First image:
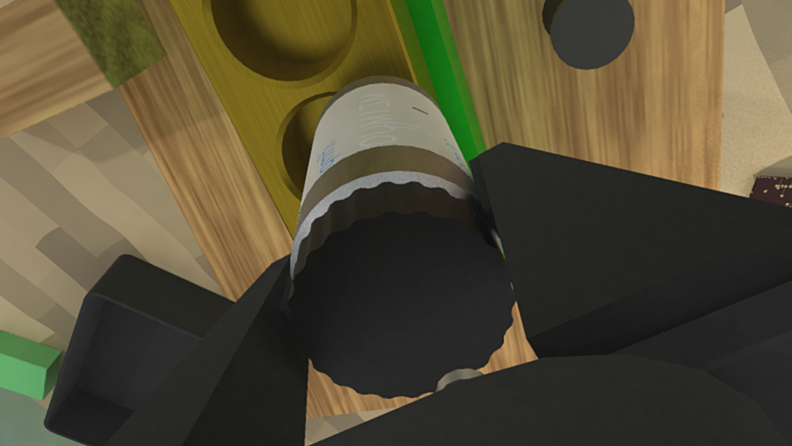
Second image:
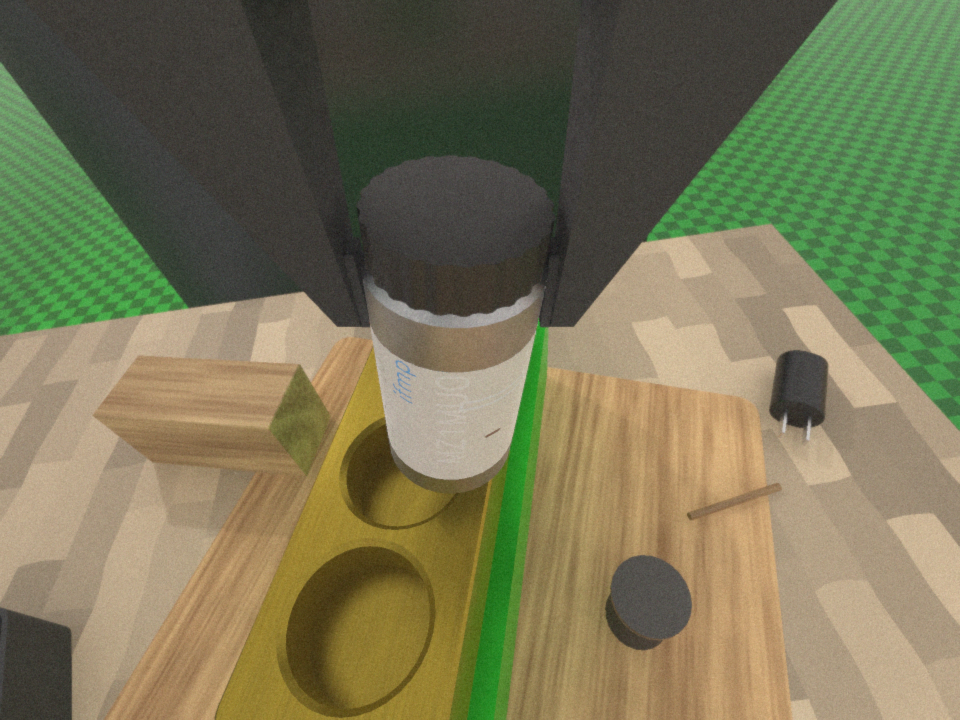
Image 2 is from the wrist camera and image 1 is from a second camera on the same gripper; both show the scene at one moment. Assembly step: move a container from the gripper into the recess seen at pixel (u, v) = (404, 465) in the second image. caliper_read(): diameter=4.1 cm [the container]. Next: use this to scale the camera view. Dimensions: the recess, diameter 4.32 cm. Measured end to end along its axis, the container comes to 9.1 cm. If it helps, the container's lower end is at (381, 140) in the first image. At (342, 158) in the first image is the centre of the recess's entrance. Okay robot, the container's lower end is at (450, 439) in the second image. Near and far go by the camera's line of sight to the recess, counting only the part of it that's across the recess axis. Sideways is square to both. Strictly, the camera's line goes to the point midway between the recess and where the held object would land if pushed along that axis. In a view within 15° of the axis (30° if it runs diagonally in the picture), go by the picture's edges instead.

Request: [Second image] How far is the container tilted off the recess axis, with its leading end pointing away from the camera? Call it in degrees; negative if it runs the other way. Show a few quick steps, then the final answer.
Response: Leading end at (450, 439)
50 mm back along its center line: (453, 343)
If it were straight, that would be at (425, 342)
The difference has a component of 7.9 px toward the camera
At about 2.78 px/mm, that's 7.9 / 2.78 = 2.8 mm
Its tail end leans asin(2.8 / 50) = 3° that way, so its leading end points away from the camera
Answer: 3

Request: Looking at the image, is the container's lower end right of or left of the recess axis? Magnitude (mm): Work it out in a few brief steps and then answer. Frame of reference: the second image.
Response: Leading end at (450, 439), recess at (404, 465)
Gap along the axis ≈ 11.1 mm
Pushed straight in, it lands at (454, 455)
Its miss has a component of 51.0 px right
Scale that way ≈ 2.8 px/mm
Offset = 51.0 / 2.8 = 18.2 mm
Answer: right, 18.2 mm

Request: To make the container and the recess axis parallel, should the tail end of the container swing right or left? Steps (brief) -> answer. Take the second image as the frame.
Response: Leading end at (450, 439)
50 mm back along its center line: (453, 343)
If it were straight, that would be at (425, 342)
The difference has a component of 25.8 px right
At about 3.77 px/mm, that's 25.8 / 3.77 = 6.8 mm
Its tail end leans asin(6.8 / 50) = 8° that way, so its leading end points left
Answer: left
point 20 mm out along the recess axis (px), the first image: (333, 185)
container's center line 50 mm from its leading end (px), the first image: (390, 209)
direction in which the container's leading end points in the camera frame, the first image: [-0.05, -0.46, 0.89]
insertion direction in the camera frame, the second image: [0.09, 0.64, 0.76]
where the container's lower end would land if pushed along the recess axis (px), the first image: (384, 127)

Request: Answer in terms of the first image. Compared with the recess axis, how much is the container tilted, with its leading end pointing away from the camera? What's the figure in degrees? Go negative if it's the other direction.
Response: 6

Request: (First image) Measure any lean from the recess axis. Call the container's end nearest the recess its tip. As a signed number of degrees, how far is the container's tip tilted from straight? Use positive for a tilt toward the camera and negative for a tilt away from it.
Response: -6°
